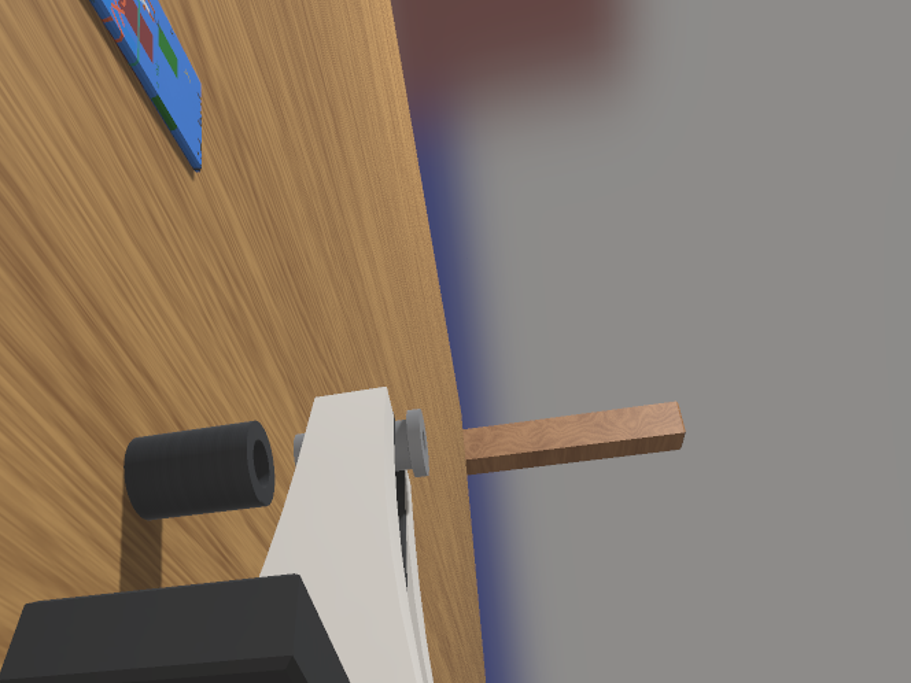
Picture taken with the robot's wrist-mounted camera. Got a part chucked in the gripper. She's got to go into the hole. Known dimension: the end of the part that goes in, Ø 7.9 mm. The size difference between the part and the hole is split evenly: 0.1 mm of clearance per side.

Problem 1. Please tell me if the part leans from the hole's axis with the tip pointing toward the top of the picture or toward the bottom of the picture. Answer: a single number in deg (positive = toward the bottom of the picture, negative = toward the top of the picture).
0

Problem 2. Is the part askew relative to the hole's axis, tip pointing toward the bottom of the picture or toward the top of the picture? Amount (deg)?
0 degrees

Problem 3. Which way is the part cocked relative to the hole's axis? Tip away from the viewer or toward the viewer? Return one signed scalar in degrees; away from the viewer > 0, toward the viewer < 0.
0

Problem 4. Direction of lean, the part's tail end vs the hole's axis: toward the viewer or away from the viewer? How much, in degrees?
0 degrees
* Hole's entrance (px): (261, 463)
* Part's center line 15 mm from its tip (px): (390, 446)
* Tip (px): (300, 458)
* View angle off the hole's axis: 73 degrees
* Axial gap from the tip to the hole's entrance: 6.7 mm
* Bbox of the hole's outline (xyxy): [253, 439, 269, 487]
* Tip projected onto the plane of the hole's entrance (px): (261, 463)

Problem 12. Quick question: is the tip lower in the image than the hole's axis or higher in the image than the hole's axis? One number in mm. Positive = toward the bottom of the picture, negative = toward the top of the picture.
0.0

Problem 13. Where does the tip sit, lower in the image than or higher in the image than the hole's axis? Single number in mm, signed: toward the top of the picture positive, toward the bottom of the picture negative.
0.0
